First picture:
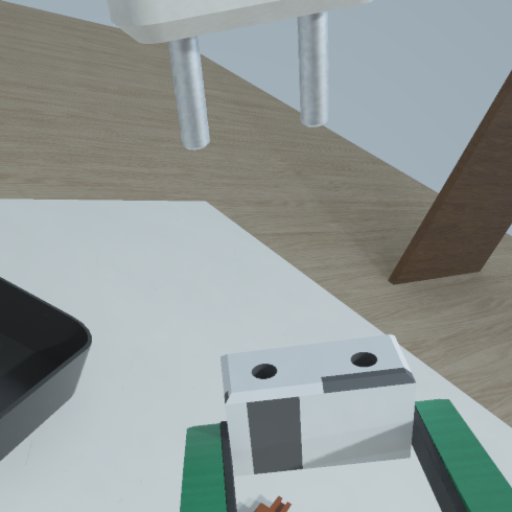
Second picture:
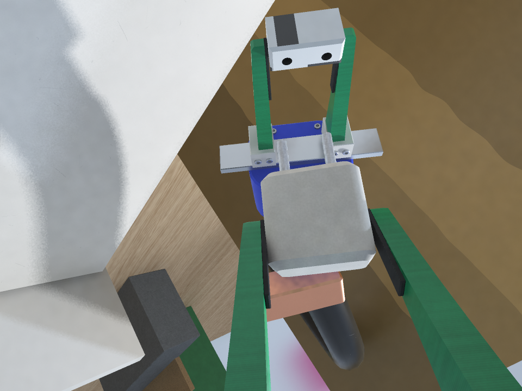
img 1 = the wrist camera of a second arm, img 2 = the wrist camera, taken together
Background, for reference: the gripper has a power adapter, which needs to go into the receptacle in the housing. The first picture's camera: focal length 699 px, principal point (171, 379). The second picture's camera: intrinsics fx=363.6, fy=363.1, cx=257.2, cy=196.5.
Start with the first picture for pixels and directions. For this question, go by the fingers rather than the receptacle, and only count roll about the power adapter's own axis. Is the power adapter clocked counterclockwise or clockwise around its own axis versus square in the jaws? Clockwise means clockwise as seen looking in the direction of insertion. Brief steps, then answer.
Across its tip, its midline runs from (183, 148) to (327, 120)
Square in the fingers, that would run from (182, 145) to (329, 123)
So it's rolled about 6° counterclockwise
=> counterclockwise
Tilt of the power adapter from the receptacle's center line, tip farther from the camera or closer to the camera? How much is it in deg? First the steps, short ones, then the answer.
If it were straight, the power adapter would be seen about 71° from end-on
It's seen about 69° from end-on
Its rear end leans 71 - 69 = 2° closer to the camera, so its tip points farther from the camera
=> farther, 2 deg
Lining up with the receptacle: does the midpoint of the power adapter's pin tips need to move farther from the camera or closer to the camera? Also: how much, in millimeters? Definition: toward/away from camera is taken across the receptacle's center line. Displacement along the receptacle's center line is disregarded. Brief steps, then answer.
The first picture: tip at (255, 134), receptacle at (313, 365)
The second picture: tip at (303, 137), receptacle at (306, 59)
Let g be the gap along the axis, d the offset away from the first picture's camera, and s the offset to the right in the first picture
s ≈ -7.9 mm
In the first picture it looks 36.8 mm out along the axis: 0.8 g + 0.6 d + 0.02 s = 36.8
In the second picture it looks 30.6 mm out along the axis: 0.75 g - 0.64 d + 0.18 s = 30.6
Solving: g = 44.6 mm, d = 2.2 mm
=> closer, 2.2 mm
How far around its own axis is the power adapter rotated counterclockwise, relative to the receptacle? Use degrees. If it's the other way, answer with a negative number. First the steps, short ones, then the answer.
Across its tip, its midline runs from (183, 148) to (327, 120)
Matched to the receptacle, that would run from (182, 145) to (329, 123)
So it's rolled about 6° counterclockwise
=> 6
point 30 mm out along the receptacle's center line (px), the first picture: (309, 221)
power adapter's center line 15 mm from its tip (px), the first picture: (248, 32)
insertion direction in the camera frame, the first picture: [0.15, 0.79, 0.60]
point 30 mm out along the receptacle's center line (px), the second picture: (315, 111)
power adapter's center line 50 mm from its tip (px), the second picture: (320, 253)
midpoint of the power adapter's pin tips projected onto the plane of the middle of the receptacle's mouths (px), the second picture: (290, 56)
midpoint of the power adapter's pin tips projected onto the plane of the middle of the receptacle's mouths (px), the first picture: (272, 361)
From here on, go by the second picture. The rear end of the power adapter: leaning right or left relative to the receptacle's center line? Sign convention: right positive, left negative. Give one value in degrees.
0
